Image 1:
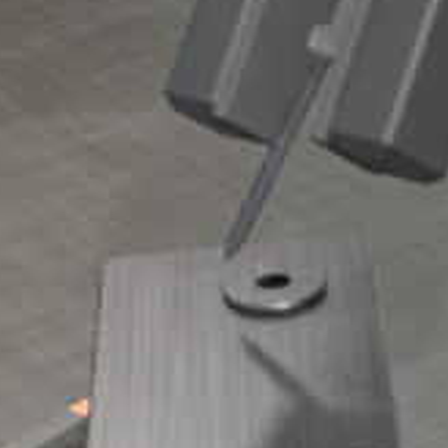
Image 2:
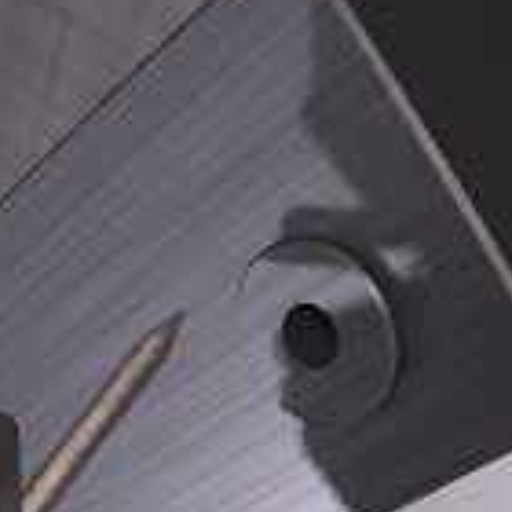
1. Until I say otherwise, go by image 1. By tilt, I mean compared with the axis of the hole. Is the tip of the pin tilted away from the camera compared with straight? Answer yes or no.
yes

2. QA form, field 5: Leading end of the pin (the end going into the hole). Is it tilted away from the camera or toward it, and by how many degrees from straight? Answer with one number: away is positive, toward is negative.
25°

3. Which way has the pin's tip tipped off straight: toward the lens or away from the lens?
Away from the lens, by 25°.

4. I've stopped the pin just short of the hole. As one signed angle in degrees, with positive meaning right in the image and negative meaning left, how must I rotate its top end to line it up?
-22°

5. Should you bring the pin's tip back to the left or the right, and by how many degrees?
The right, 22°

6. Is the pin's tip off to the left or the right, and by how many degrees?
The left, 22°

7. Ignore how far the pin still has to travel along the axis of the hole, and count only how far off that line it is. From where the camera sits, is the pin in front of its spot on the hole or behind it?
in front

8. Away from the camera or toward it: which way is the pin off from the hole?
toward

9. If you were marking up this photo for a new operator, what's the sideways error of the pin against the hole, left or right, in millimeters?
Left, 7 mm
